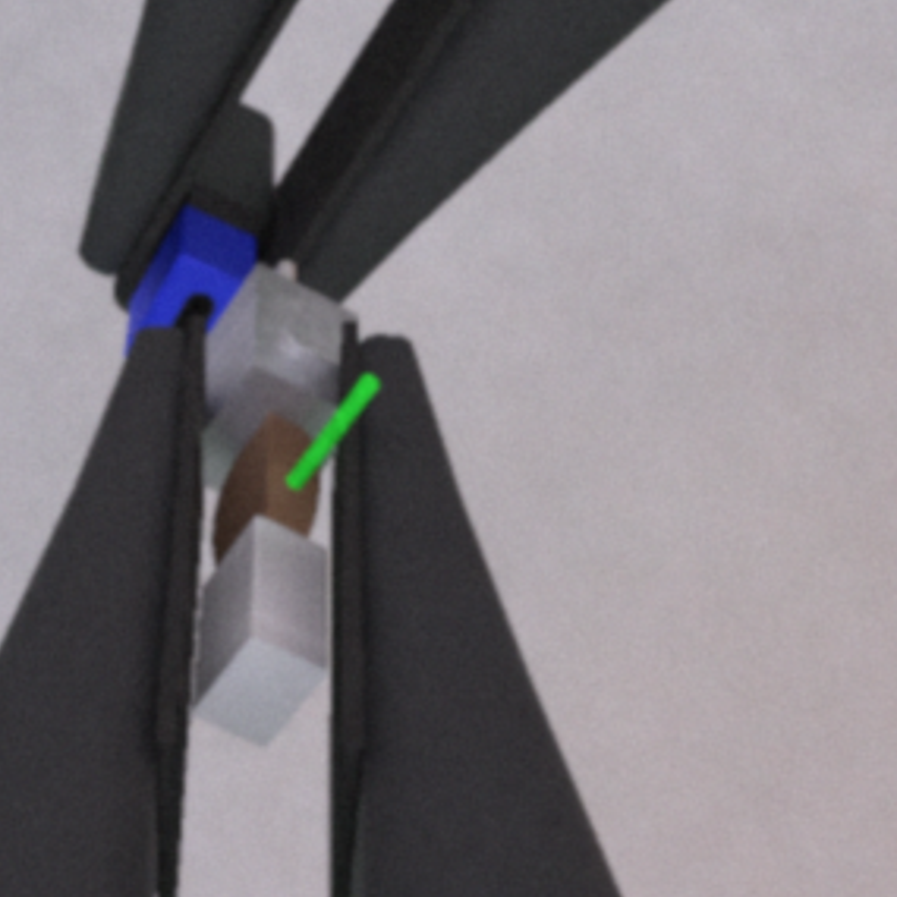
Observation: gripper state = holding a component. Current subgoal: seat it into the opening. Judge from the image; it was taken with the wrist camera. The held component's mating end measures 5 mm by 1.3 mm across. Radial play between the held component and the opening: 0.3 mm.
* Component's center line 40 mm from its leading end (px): (261,633)
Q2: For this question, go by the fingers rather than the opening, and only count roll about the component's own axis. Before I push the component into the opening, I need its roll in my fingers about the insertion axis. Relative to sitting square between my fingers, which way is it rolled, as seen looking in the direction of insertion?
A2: Clockwise
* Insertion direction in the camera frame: [0.01, -0.49, 0.87]
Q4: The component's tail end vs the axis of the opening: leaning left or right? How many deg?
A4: Left, 1°
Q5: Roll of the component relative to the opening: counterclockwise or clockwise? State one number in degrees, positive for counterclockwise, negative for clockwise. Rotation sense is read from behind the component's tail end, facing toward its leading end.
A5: -3
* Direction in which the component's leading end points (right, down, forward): [0.03, -0.55, 0.83]
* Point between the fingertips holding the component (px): (271,411)
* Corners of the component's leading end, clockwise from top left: (283,257), (297,265), (264,312), (250,304)
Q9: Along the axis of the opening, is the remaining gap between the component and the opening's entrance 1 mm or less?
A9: Yes
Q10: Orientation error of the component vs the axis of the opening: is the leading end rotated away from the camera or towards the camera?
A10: Towards
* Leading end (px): (273,285)
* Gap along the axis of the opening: 0 mm
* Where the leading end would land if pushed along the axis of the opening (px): (273,282)
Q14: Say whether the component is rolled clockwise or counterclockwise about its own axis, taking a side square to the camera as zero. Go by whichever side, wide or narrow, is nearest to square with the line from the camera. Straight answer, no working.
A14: Clockwise
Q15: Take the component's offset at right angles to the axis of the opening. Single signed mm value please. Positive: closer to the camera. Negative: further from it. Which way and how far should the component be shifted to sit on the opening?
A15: -4
